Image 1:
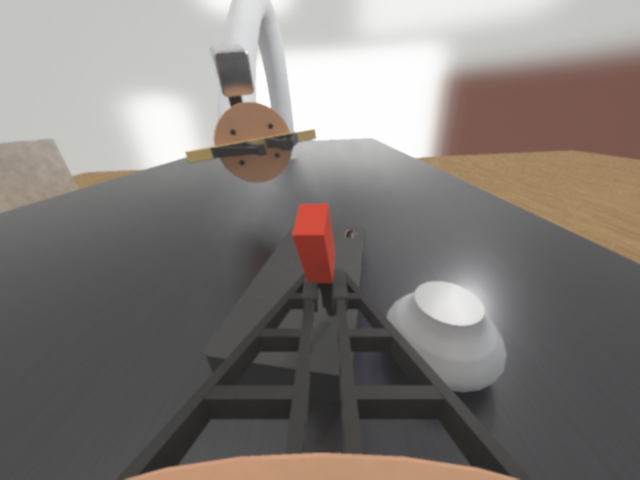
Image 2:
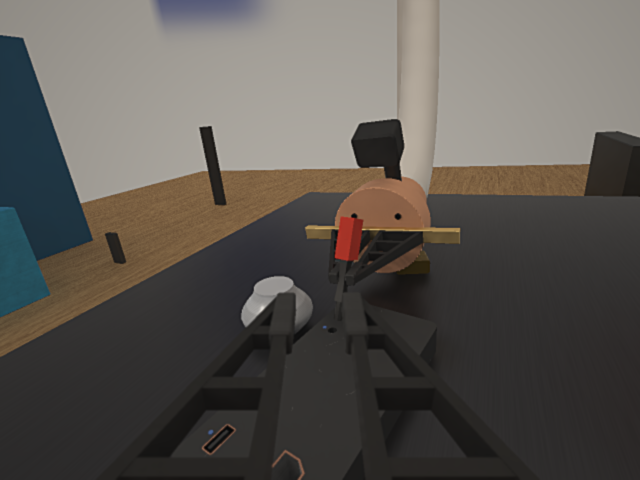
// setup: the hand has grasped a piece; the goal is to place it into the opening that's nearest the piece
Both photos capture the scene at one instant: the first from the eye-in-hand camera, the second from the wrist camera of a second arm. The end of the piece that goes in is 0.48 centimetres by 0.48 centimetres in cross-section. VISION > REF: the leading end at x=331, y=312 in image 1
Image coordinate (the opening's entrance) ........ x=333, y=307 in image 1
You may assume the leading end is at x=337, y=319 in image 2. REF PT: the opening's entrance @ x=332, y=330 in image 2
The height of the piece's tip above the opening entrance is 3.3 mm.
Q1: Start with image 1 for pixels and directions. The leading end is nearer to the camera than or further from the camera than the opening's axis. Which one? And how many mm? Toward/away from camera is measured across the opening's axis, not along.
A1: nearer, 6.7 mm

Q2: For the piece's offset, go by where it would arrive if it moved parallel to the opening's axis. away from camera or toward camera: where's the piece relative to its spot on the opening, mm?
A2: toward camera, 6.7 mm

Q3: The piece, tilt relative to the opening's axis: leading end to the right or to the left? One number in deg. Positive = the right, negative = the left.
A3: 4

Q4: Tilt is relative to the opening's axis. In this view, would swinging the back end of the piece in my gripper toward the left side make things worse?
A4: Yes

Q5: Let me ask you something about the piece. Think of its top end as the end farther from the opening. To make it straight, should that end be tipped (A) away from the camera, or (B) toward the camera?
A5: A

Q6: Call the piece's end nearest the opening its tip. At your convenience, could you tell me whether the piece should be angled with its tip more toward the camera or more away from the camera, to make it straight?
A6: Toward

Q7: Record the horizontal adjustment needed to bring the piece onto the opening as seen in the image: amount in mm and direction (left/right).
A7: 1.0 mm right

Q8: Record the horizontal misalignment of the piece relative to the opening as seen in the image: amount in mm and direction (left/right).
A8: 1.0 mm left

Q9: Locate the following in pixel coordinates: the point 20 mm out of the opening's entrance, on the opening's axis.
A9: x=332, y=274

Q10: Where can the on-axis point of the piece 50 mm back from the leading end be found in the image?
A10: x=316, y=244

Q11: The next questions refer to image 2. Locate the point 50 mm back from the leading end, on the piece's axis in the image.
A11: x=349, y=237

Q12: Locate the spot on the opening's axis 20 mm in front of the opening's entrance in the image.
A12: x=329, y=300

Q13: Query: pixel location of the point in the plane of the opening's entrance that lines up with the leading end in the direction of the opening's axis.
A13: x=338, y=324

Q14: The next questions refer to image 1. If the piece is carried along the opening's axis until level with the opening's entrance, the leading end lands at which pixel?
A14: x=332, y=317

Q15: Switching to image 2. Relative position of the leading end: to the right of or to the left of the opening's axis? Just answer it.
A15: right
